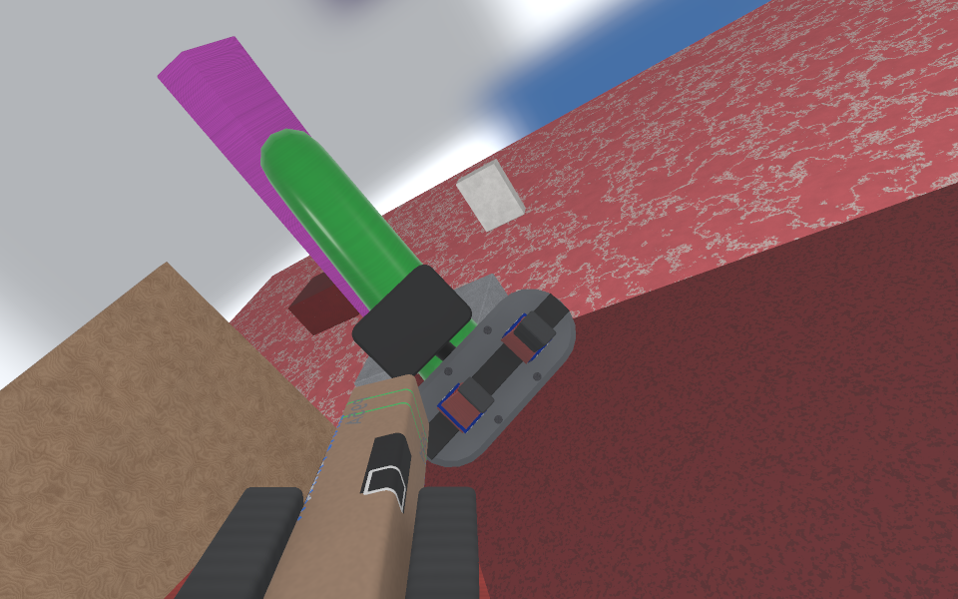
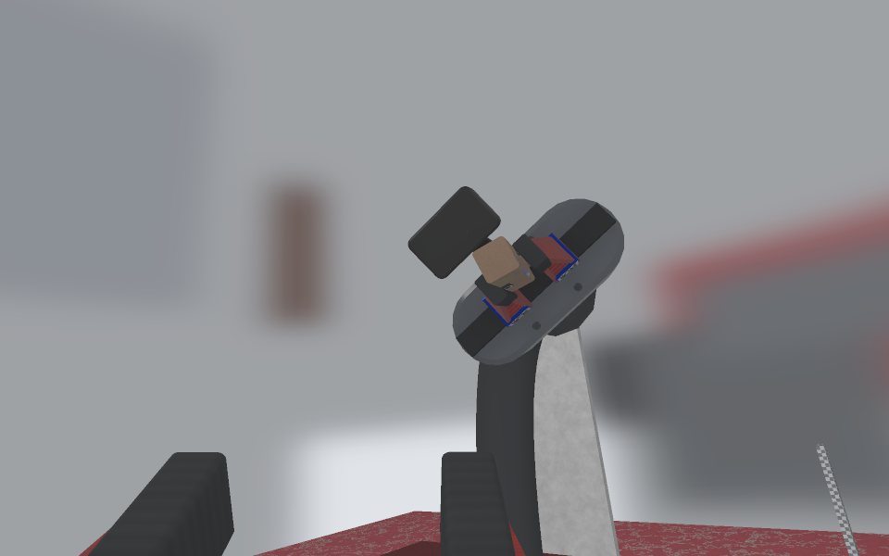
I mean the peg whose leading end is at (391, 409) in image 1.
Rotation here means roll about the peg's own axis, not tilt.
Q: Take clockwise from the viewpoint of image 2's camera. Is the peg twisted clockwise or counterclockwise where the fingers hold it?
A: clockwise
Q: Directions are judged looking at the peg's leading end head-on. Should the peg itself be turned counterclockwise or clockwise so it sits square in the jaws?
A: counterclockwise
